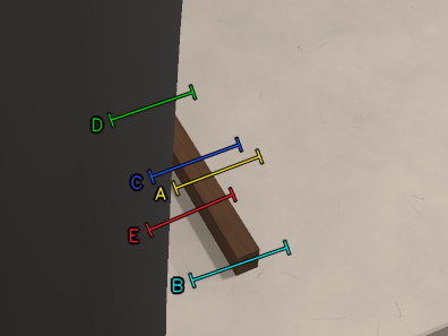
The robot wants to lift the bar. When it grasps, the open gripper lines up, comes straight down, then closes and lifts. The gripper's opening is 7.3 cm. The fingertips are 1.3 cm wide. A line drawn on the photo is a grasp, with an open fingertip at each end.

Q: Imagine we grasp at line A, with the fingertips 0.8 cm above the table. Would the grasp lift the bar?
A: Yes.
